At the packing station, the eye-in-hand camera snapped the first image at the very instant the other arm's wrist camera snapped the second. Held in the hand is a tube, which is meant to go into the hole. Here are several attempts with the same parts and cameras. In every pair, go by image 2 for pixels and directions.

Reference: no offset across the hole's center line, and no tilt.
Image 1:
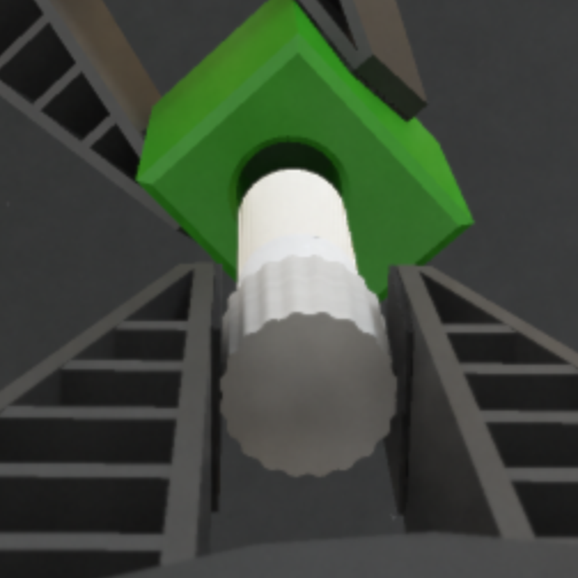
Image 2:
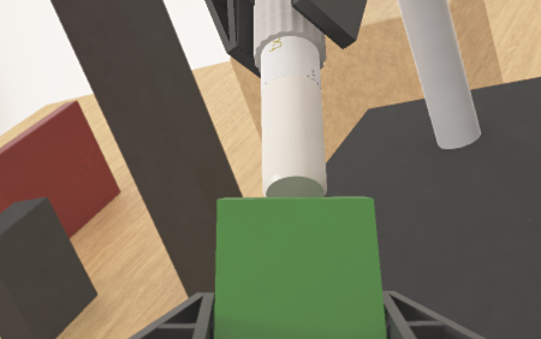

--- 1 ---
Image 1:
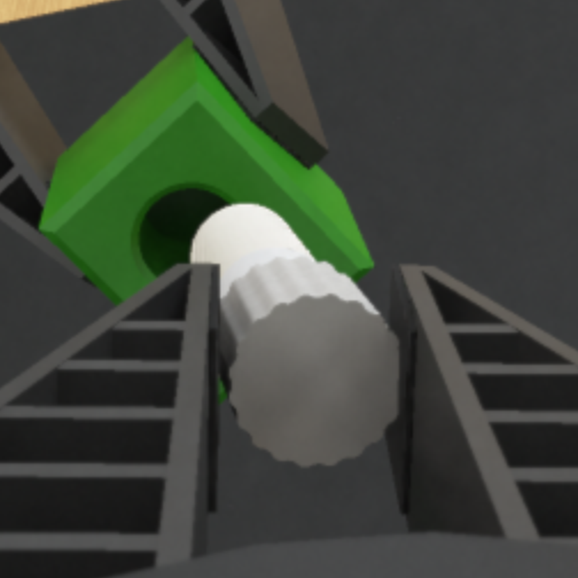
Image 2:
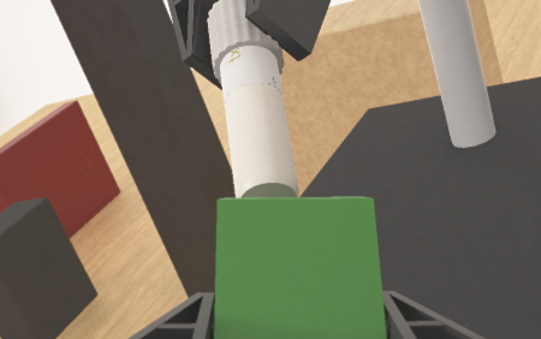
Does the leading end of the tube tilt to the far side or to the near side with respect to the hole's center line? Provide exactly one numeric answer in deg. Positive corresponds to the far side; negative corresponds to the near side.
-0.1
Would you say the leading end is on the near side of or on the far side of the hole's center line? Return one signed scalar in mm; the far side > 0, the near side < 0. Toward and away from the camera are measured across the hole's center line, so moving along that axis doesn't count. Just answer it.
2.8
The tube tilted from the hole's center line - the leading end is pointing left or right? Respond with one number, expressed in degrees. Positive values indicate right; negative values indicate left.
6.0
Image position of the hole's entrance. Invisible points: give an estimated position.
[296, 236]
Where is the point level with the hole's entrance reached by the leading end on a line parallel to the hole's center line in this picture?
[268, 245]
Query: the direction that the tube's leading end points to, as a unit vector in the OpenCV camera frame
[0.13, 0.85, -0.52]

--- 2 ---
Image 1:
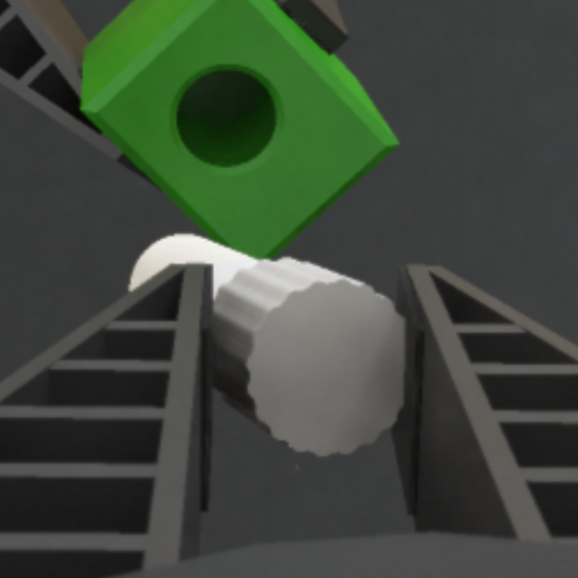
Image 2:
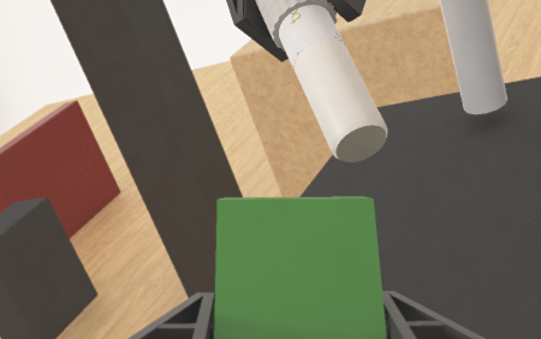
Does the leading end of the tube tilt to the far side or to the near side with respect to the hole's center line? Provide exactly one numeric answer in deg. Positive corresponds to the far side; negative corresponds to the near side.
1.6
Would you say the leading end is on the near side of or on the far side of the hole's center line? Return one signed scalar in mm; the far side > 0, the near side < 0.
6.1
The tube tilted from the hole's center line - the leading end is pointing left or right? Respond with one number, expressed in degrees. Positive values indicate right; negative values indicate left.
16.9
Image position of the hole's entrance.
[296, 236]
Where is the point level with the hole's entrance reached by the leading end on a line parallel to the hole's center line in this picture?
[370, 249]
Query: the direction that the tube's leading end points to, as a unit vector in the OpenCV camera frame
[0.31, 0.81, -0.49]
